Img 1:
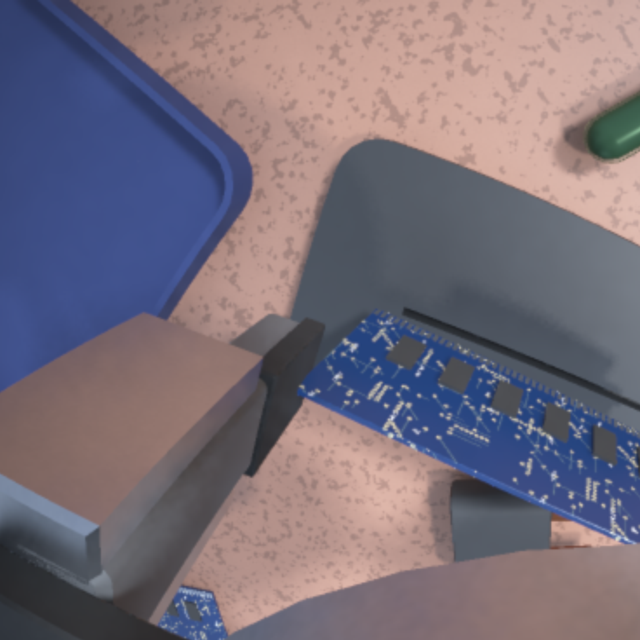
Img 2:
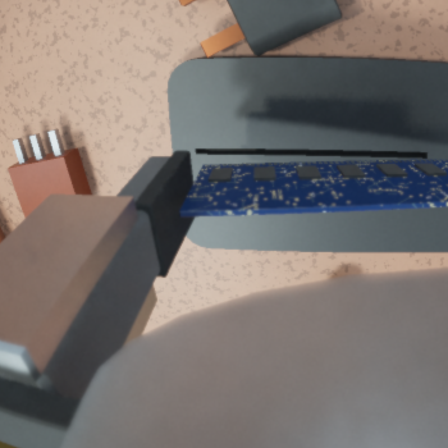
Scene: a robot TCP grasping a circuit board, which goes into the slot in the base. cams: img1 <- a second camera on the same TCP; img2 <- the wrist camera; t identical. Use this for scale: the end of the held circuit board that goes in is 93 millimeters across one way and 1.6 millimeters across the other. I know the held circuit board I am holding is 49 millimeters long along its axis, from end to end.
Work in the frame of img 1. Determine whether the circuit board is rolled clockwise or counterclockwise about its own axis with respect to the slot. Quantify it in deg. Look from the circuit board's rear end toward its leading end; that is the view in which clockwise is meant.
0°
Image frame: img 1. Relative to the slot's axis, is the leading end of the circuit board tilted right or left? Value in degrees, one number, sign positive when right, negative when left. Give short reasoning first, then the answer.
Leading end at (525, 378)
30 mm back along its center line: (510, 435)
If it were straight, that would be at (533, 432)
The difference has a component of 22.8 px left
At about 4.27 px/mm, that's 22.8 / 4.27 = 5.3 mm
Its rear end leans asin(5.3 / 30) = 10° that way, so its leading end points right
Answer: +10
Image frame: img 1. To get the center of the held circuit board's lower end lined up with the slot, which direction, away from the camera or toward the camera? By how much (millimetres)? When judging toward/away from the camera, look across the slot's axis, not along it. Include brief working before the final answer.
Img 1: leading end at (525, 378), slot at (547, 367)
Img 2: leading end at (331, 163), slot at (310, 152)
Let g be the gap along the axis, d the offset away from img 1's camera, and s the offset to the right in img 1
s ≈ -6.9 mm
In img 1 it looks 1.6 mm out along the axis: 0.41 g + 0.91 d + 0.05 s = 1.6
In img 2 it looks 3.1 mm out along the axis: 0.31 g - 0.73 d + 0.62 s = 3.1
Solving: g = 14.0 mm, d = -4.2 mm
Answer: away, 4.2 mm
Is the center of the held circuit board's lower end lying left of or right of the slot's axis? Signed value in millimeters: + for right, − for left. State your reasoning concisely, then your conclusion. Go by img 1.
Leading end at (525, 378), slot at (547, 367)
Gap along the axis ≈ 13.9 mm
Pushed straight in, it lands at (522, 359)
Its miss has a component of 22.5 px left
Scale that way ≈ 3.26 px/mm
Offset = 22.5 / 3.26 = 6.9 mm
Answer: -6.9
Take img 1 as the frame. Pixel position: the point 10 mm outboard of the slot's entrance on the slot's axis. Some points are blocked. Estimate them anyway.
(550, 381)
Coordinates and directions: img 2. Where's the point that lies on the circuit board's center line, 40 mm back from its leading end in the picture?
(355, 197)
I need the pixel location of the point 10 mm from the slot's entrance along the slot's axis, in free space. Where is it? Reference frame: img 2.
(309, 160)
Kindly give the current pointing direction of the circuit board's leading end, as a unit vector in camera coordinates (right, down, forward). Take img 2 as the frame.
[-0.14, -0.27, 0.95]
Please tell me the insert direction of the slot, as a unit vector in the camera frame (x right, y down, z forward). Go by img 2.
[0.01, -0.36, 0.93]
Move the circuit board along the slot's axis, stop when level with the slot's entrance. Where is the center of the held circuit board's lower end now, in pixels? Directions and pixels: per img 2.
(331, 151)
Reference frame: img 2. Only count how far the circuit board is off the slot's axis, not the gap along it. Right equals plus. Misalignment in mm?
8.0 mm
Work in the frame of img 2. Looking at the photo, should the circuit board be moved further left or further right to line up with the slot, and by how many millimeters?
Further left, 8.0 mm
